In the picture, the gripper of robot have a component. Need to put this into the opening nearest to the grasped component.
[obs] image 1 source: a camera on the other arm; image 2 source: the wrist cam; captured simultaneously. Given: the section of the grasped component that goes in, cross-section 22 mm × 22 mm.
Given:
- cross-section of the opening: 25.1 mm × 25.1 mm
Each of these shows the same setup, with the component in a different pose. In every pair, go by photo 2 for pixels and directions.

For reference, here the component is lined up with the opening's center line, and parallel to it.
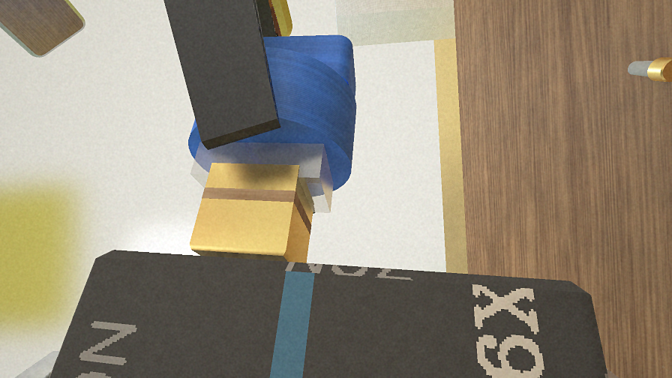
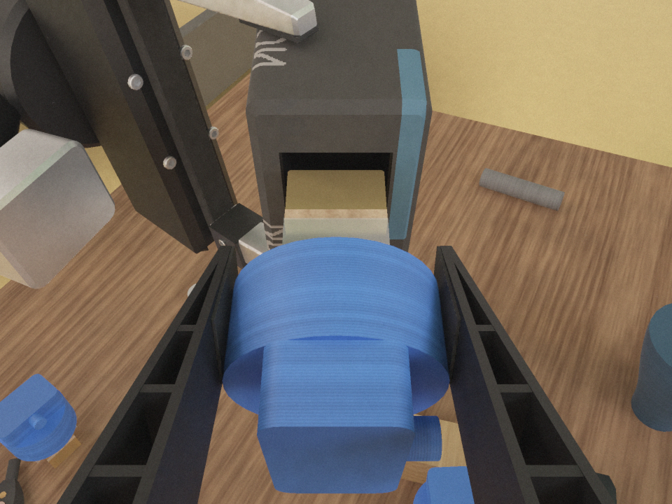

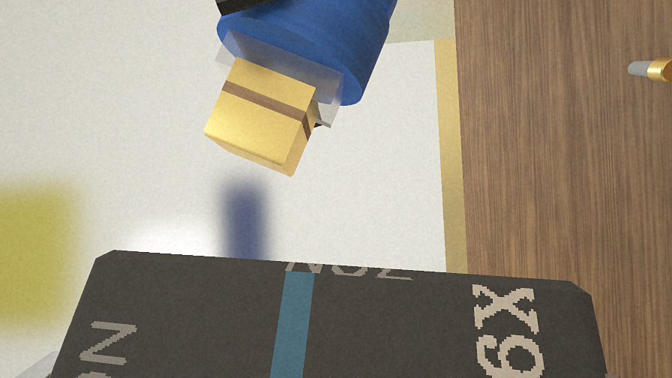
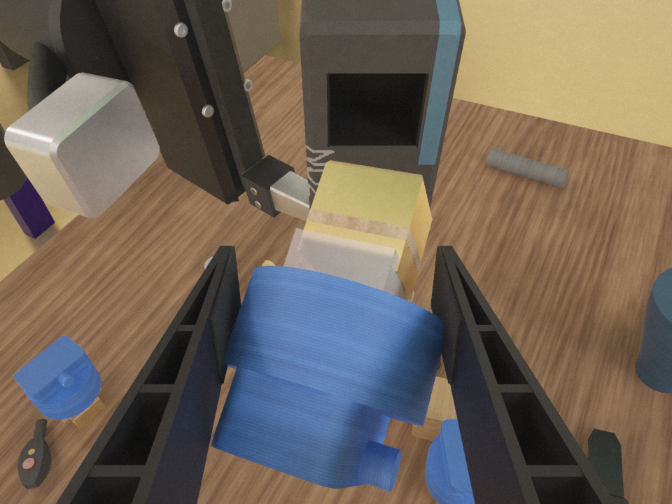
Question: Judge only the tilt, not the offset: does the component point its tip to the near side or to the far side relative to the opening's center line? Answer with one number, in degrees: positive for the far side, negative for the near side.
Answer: -18

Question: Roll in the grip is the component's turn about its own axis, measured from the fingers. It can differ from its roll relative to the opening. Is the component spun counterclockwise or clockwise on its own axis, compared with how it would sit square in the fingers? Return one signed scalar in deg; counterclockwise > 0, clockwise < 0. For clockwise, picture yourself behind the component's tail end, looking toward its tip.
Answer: +15

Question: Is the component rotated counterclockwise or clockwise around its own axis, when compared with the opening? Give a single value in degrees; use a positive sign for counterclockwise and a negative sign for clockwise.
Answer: +12

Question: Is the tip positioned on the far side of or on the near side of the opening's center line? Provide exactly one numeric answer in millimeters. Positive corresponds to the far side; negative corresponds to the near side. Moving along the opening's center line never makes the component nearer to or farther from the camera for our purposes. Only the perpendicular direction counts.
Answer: -6
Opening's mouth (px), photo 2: [375, 113]
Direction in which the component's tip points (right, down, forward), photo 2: [0.29, -0.92, 0.26]

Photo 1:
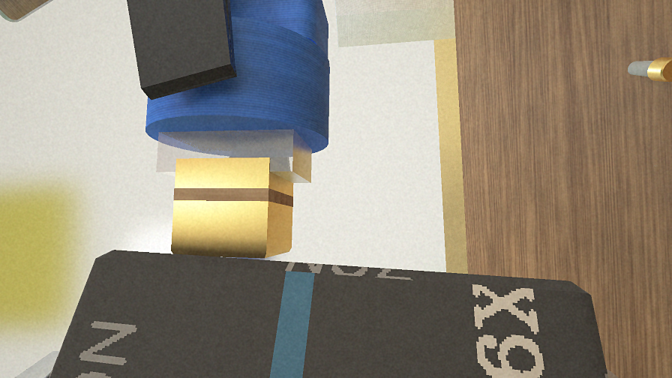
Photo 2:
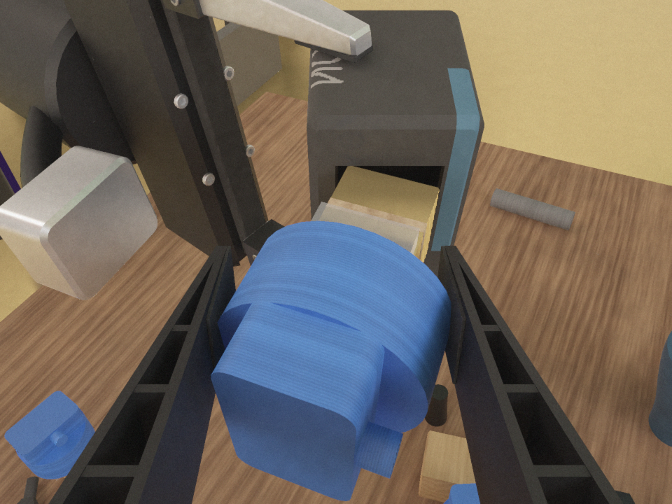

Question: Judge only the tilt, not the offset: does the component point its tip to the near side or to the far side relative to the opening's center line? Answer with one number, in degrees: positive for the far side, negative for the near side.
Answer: +5

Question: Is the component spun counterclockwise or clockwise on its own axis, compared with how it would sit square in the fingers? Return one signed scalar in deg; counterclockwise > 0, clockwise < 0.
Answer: 0

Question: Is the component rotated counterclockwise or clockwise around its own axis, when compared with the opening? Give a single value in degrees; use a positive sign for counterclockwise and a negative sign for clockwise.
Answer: 0

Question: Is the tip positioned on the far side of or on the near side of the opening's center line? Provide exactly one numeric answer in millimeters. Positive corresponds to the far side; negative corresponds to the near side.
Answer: -4
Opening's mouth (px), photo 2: [386, 203]
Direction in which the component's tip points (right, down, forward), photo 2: [0.35, -0.72, 0.60]

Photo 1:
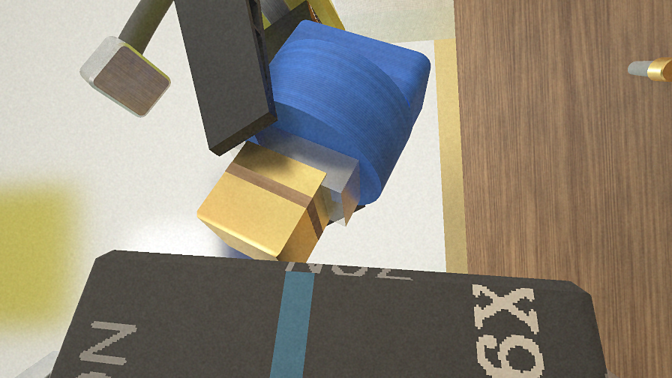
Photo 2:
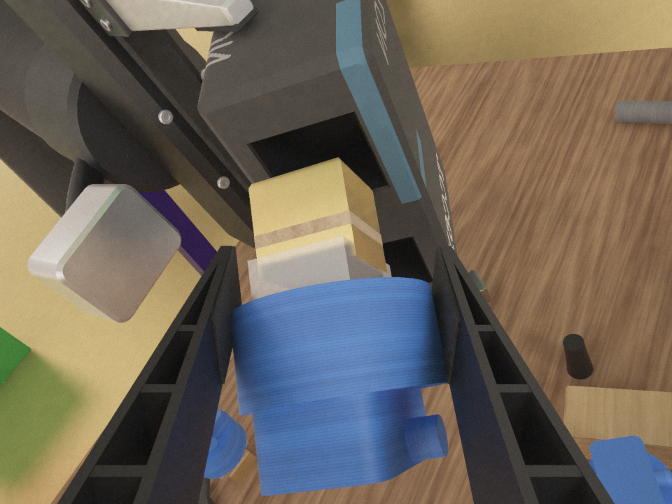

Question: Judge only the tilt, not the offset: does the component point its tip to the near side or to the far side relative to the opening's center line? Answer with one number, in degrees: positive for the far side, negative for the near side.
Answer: -20

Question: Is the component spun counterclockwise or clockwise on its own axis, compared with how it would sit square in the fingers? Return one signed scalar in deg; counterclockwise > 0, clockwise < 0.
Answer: +22

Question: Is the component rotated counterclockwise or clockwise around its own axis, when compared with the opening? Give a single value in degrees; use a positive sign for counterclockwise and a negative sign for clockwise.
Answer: +2

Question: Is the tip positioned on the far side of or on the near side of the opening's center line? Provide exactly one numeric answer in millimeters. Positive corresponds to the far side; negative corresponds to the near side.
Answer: 0
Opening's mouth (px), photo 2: [321, 167]
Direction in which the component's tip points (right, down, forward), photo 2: [-0.15, -0.95, 0.27]
